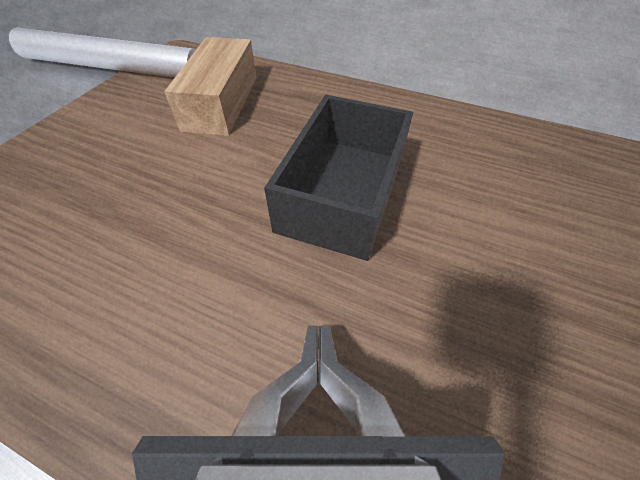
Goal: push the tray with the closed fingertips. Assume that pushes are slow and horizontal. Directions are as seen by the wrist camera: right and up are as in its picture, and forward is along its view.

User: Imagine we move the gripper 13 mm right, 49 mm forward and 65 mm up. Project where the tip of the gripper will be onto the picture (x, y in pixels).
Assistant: (340, 205)

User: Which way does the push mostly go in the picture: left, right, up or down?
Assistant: up

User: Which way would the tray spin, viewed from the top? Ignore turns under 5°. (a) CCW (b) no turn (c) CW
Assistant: b
